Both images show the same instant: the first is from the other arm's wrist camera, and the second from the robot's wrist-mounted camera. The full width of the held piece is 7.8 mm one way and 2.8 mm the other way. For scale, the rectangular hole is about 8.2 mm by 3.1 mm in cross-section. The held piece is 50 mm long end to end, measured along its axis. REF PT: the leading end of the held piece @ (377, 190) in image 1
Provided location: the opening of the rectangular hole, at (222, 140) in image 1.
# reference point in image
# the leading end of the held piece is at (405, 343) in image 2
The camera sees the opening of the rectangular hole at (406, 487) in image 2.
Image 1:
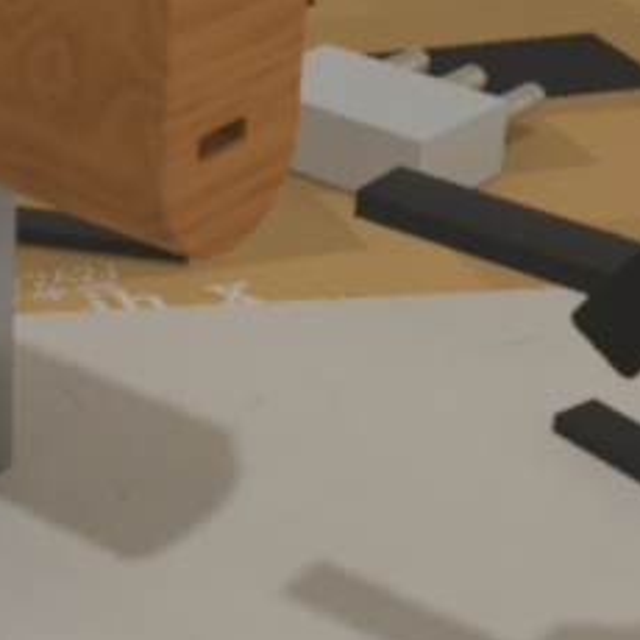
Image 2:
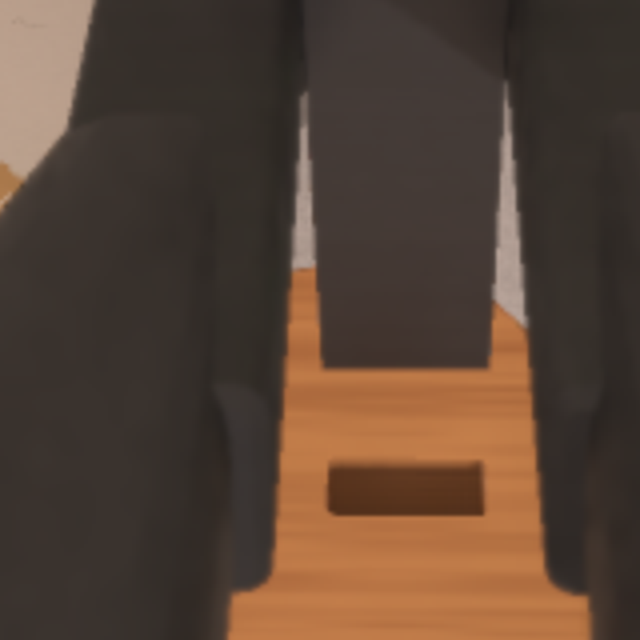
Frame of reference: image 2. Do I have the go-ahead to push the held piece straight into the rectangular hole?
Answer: Yes. It's lined up and straight, so guide it straight in.
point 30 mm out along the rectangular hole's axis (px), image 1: (496, 229)
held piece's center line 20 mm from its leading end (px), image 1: (574, 255)
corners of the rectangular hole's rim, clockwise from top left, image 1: (198, 138), (247, 114), (245, 143), (196, 167)
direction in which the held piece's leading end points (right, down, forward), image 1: [-0.76, -0.25, 0.60]
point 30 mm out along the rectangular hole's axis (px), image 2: (404, 222)
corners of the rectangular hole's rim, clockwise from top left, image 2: (327, 458), (485, 459), (486, 516), (326, 515)
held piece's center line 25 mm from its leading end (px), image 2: (404, 74)
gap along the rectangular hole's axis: 17.6 mm
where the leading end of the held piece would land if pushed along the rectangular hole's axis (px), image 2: (406, 487)
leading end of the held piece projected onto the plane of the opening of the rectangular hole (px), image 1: (222, 140)
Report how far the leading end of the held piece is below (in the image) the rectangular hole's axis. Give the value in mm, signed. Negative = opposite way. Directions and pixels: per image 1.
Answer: 0.0
